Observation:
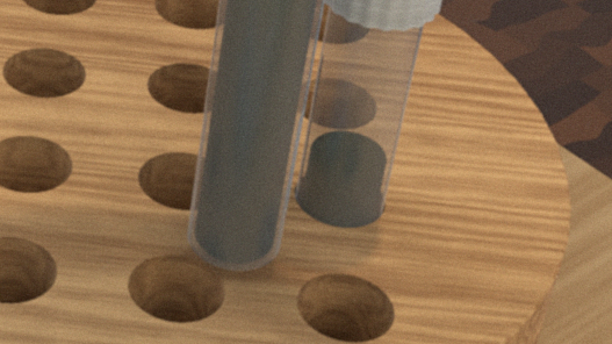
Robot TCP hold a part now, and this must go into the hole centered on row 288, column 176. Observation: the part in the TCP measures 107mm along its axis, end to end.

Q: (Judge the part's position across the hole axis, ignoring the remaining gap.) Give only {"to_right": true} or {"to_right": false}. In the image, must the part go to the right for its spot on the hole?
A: {"to_right": false}
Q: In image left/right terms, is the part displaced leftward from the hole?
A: No
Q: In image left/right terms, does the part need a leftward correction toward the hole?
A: Yes
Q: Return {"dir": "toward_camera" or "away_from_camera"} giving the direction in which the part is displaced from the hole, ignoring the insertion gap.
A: {"dir": "away_from_camera"}
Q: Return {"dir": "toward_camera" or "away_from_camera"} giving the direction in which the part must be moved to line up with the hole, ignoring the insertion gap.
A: {"dir": "toward_camera"}
